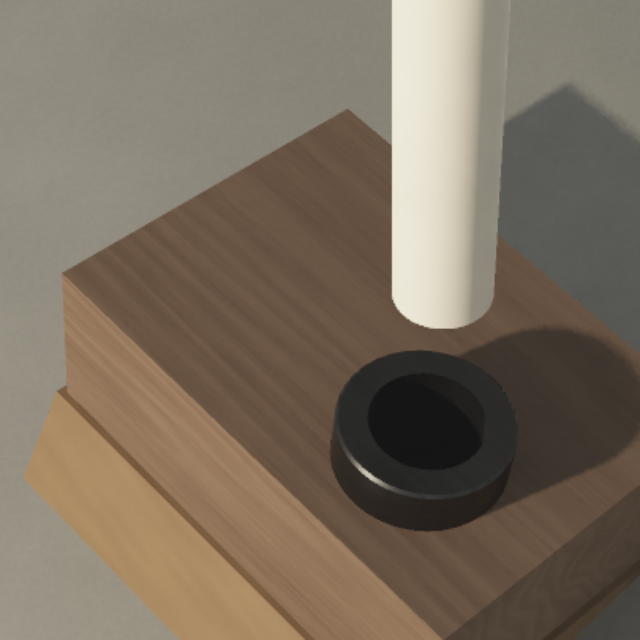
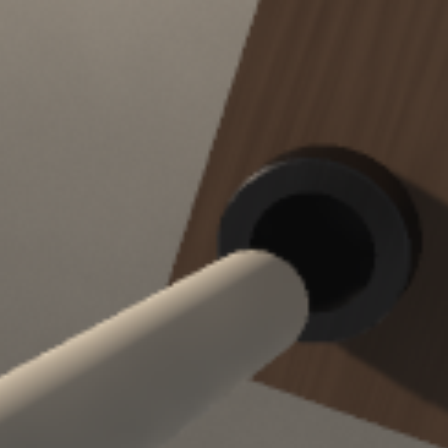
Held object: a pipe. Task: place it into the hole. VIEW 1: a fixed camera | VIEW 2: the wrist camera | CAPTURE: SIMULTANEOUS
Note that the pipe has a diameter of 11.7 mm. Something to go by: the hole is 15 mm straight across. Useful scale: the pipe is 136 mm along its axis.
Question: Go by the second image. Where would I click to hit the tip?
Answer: (252, 304)
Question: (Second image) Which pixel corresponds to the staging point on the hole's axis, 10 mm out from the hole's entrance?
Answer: (289, 277)
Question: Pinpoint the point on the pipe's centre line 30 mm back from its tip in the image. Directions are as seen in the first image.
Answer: (448, 88)
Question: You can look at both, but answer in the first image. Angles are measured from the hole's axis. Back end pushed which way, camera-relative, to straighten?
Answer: Toward the camera.
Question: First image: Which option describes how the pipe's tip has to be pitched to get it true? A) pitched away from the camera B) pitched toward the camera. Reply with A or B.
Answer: A
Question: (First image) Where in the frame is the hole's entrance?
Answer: (427, 420)
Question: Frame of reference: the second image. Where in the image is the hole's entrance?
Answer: (312, 253)
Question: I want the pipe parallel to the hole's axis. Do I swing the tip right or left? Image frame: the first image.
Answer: Left
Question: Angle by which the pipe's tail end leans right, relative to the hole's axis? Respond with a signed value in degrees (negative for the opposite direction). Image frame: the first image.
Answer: -7
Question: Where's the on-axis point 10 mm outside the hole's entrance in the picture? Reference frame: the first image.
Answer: (437, 371)
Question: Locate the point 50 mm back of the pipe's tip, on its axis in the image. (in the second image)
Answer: (67, 426)
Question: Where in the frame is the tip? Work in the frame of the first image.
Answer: (442, 291)
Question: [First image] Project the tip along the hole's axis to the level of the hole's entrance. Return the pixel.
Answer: (418, 416)
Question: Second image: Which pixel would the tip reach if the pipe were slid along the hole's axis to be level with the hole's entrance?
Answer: (311, 242)
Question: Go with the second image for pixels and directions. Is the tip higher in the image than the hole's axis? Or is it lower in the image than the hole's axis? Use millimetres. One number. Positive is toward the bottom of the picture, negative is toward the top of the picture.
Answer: -1.3
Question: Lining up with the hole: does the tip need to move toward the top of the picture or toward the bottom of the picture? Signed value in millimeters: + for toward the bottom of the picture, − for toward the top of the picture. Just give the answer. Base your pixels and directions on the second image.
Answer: 1.3
